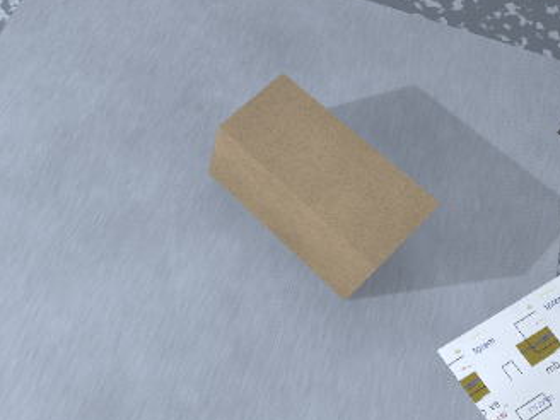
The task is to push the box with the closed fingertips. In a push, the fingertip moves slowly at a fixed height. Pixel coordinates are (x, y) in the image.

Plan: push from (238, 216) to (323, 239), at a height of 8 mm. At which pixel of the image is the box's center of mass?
(313, 186)

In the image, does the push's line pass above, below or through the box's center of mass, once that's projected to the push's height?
Below it

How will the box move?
It slides, and turns counterclockwise by about 15° (seen from above).
